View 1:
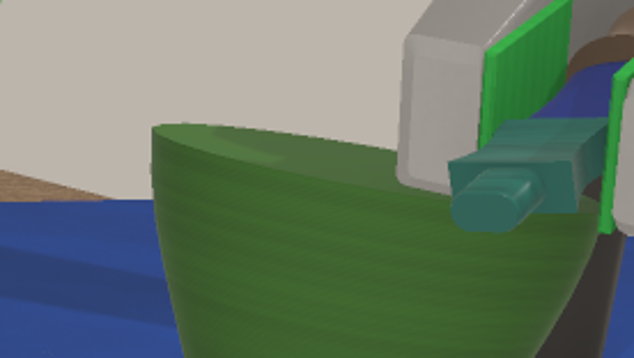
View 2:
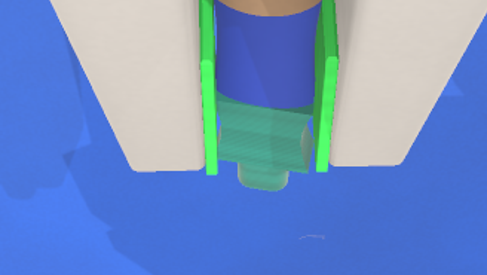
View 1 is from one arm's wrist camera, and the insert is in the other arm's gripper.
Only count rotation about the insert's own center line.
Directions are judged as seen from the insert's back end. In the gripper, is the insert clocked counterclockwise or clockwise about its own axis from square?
clockwise
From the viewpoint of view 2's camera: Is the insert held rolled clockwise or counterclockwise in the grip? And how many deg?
12° clockwise
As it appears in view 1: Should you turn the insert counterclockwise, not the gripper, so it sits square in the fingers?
no
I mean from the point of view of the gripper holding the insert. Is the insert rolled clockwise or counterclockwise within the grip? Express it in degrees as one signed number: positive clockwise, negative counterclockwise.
+12
